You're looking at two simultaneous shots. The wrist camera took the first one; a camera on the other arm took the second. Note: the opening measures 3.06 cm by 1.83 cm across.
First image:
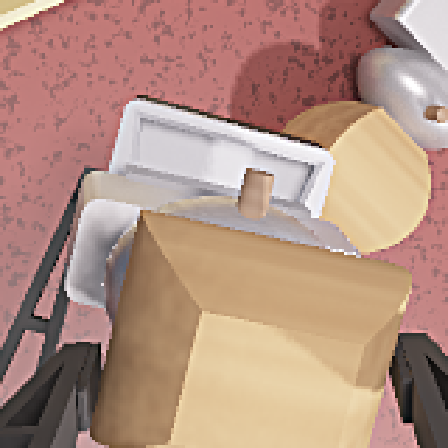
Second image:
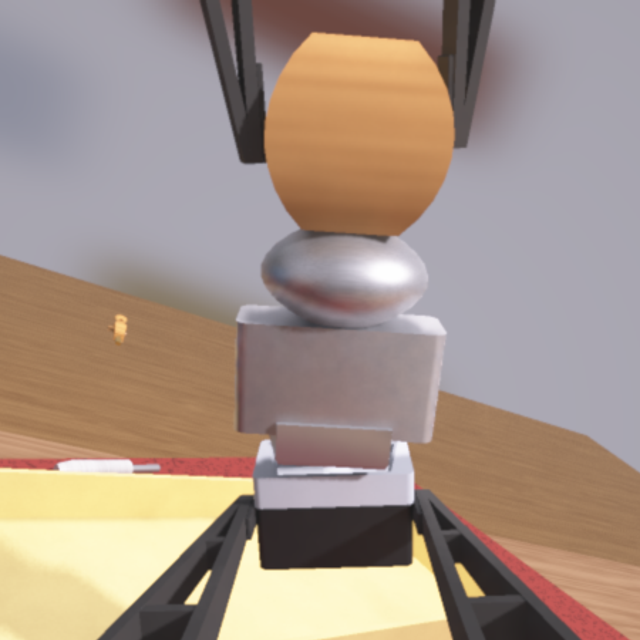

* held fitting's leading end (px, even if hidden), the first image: (202, 234)
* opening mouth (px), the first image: (214, 194)
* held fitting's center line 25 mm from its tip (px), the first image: (216, 269)
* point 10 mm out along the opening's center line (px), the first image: (214, 200)
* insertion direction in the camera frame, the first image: [-0.03, -0.11, 0.99]
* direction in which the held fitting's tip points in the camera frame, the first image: [-0.12, -0.18, 0.98]
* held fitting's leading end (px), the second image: (330, 450)
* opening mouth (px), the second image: (332, 455)
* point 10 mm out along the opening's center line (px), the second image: (331, 416)
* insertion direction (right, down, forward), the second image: [0.04, 0.94, 0.34]
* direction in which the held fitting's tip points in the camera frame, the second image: [-0.07, 0.92, 0.39]
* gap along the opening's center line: 4.0 mm
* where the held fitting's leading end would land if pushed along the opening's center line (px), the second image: (331, 466)
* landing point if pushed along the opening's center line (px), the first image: (202, 231)

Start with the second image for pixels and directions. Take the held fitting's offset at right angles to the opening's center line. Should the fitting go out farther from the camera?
Yes

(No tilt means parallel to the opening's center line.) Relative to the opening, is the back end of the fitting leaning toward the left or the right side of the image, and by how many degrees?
Toward the right side, 6 degrees

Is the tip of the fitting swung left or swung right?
It's swung left.

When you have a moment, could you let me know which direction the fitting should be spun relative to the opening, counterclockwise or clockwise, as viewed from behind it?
Clockwise

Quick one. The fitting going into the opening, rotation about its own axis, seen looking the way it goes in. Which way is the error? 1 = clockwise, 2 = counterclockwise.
2

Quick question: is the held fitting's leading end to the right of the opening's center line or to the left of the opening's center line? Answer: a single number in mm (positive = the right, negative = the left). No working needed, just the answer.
-0.5

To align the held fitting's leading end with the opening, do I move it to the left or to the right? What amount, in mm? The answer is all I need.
right, 0.5 mm

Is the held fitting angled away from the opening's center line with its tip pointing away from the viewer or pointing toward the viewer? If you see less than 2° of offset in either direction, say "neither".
away
